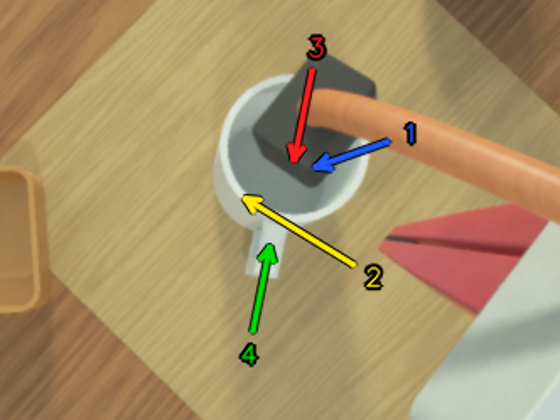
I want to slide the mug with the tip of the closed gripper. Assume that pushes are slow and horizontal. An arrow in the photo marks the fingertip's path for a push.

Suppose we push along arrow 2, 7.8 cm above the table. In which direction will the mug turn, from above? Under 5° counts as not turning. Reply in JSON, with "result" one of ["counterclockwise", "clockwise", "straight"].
{"result": "clockwise"}
